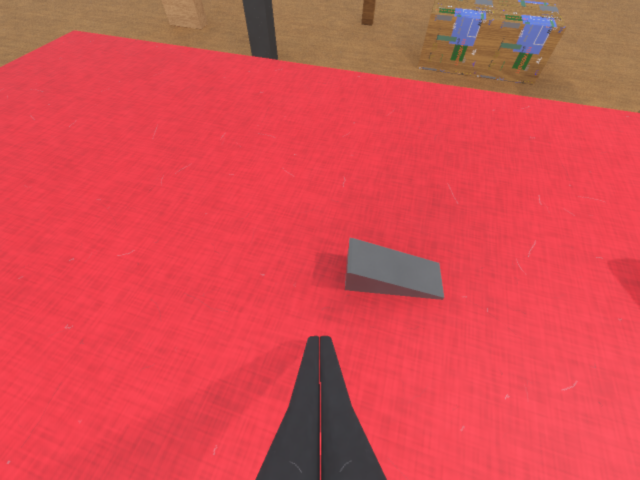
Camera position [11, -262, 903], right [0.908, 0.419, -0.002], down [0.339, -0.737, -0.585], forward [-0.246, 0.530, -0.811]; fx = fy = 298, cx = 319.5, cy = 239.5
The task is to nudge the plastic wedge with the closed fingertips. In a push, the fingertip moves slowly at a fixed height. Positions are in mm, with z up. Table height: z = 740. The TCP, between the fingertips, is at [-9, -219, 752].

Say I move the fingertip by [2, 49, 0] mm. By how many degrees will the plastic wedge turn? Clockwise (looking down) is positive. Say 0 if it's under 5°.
18

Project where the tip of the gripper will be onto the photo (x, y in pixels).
[357, 265]

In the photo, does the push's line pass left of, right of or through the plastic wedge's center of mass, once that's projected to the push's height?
Left of it

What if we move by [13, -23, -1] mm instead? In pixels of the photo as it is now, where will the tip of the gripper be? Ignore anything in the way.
[324, 396]

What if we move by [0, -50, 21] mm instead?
[260, 447]
